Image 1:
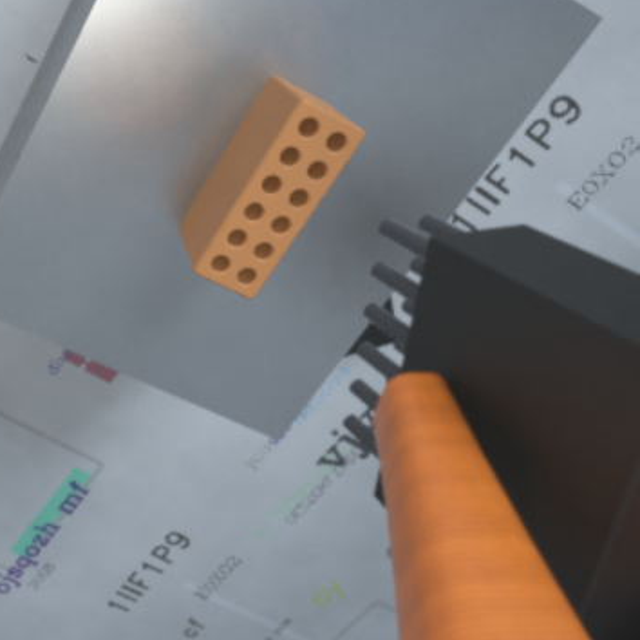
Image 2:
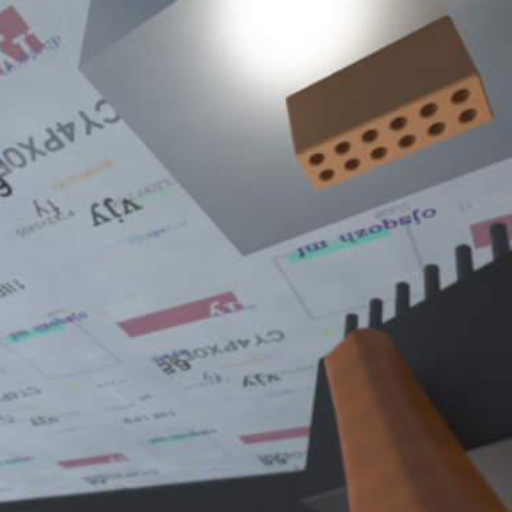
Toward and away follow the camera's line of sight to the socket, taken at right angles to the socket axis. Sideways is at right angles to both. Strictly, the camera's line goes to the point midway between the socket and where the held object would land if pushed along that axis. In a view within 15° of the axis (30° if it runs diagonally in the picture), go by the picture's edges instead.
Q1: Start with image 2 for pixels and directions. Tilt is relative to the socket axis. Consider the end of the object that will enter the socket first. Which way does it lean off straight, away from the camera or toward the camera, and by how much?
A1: Away from the camera, 14°

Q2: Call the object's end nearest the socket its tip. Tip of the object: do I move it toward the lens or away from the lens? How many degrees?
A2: Toward the lens, 14°

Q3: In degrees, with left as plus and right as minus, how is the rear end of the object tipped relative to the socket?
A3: +9°

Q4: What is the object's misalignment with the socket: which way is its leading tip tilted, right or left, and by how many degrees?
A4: Right, 9 degrees

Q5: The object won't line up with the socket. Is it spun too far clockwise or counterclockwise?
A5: It's spun 27° too far counterclockwise.

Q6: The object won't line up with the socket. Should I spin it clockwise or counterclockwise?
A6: Spin it 27° clockwise.

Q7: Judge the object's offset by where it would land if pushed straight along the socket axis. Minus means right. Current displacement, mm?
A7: 0.8 mm

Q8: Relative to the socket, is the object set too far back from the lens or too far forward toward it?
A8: Too far forward toward the lens, 3.7 mm.

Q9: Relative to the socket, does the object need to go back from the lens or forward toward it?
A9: Back from the lens, 3.7 mm.
